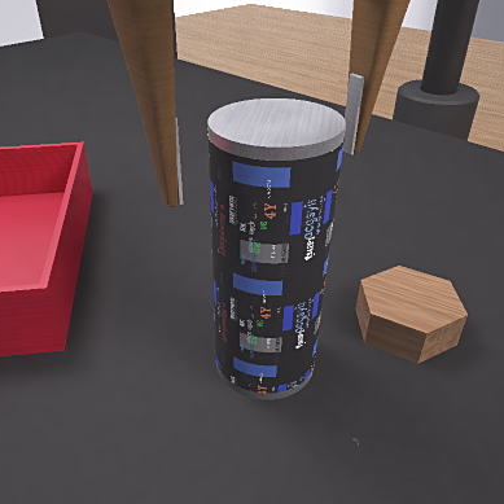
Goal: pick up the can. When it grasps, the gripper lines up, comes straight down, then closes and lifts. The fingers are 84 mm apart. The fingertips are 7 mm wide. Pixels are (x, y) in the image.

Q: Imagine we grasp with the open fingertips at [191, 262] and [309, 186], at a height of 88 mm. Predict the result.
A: It's held firmly, and lifts cleanly.
